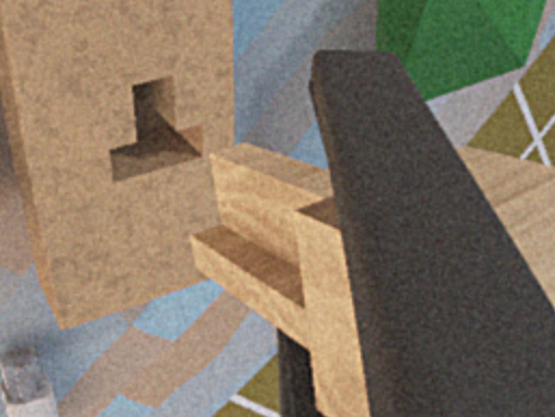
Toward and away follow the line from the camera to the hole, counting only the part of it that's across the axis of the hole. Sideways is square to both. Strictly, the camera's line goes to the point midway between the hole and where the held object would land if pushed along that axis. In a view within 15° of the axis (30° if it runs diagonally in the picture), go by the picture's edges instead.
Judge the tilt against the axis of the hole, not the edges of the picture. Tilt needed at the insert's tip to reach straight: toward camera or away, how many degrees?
Toward, 15°
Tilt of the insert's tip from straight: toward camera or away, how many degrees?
Away, 15°
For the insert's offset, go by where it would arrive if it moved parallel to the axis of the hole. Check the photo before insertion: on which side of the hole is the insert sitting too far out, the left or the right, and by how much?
The right, 2 mm
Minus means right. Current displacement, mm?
-2 mm
